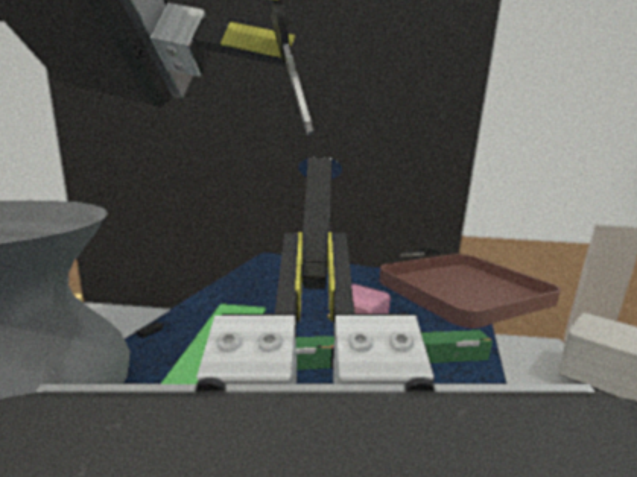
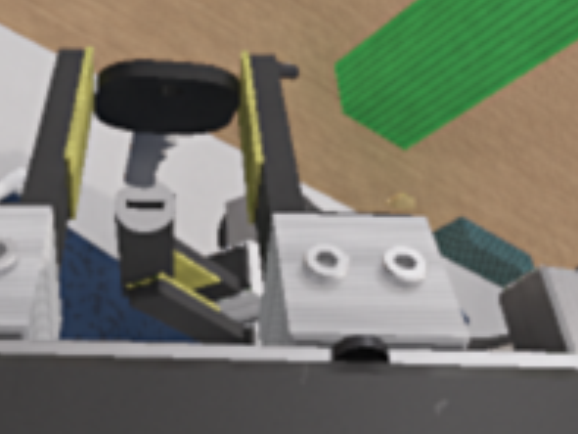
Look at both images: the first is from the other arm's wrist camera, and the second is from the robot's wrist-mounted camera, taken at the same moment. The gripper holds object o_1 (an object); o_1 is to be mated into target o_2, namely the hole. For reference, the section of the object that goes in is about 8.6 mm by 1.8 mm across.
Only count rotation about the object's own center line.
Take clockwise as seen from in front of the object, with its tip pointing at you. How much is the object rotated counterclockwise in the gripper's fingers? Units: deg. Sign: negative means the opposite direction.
+0.1
